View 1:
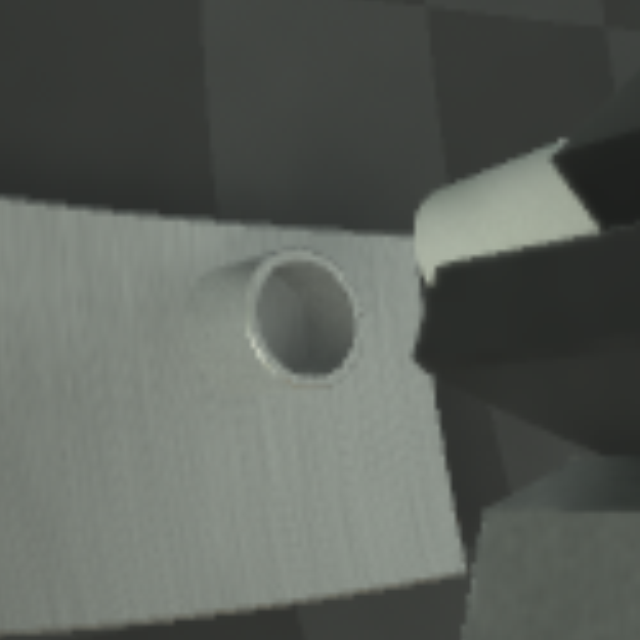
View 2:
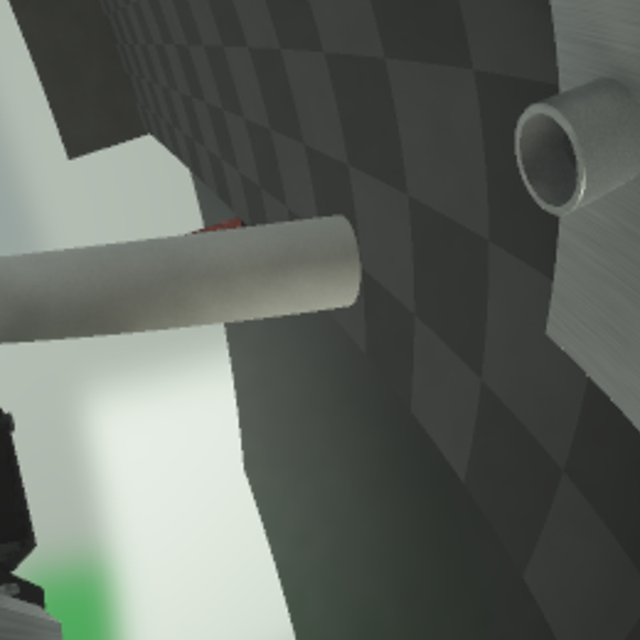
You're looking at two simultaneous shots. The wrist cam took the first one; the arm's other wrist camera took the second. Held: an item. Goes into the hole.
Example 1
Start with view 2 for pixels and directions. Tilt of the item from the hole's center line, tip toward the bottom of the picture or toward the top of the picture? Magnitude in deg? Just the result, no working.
down, 10°
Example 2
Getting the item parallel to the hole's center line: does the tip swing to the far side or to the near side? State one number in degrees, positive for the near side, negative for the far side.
-1
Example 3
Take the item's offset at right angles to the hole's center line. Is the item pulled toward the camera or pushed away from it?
pushed
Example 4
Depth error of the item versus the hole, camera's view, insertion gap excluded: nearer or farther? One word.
farther
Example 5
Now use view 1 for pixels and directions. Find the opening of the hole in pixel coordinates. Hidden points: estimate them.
(306, 318)
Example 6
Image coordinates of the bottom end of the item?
(462, 253)
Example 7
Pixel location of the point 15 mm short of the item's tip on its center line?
(546, 223)
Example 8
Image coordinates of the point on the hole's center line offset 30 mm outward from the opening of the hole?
(404, 299)
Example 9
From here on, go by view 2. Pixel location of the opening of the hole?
(547, 160)
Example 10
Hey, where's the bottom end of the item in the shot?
(343, 260)
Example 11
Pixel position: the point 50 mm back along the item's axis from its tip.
(84, 292)
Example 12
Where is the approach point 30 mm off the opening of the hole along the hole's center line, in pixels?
(449, 202)
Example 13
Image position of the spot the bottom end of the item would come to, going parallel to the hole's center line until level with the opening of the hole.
(537, 181)
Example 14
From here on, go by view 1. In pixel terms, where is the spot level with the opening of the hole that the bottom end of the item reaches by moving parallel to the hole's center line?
(274, 295)
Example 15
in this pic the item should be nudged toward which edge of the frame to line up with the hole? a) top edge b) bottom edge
b
